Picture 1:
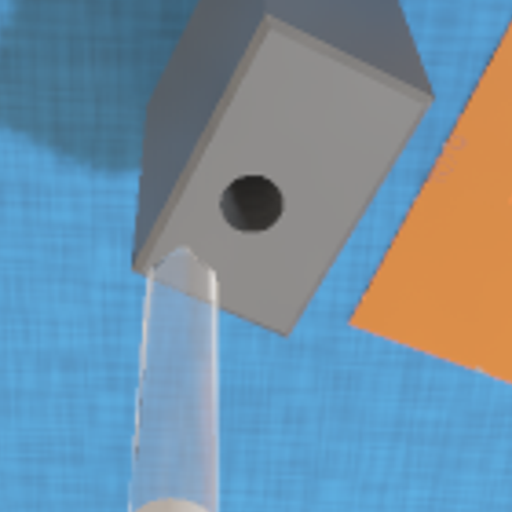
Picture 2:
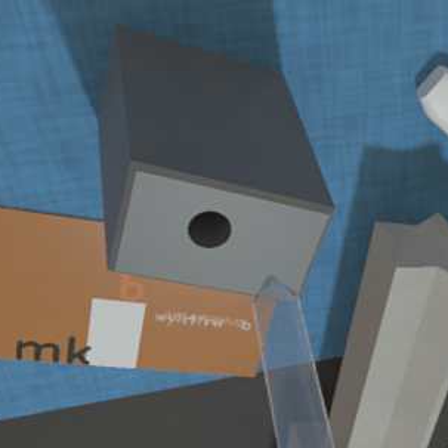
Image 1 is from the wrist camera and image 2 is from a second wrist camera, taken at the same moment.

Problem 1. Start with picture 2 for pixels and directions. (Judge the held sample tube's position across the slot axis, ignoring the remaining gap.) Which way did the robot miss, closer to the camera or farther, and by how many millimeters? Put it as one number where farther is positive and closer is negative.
-9.1 mm

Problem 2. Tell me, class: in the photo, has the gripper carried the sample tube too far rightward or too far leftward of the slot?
It has carried it too far rightward.

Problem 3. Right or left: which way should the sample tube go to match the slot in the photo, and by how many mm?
Left, 9.1 mm

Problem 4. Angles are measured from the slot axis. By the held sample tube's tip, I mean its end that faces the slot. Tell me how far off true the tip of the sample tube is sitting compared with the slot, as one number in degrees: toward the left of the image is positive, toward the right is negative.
-2°

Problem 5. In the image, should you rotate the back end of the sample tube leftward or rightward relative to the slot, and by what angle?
Rightward, 2°
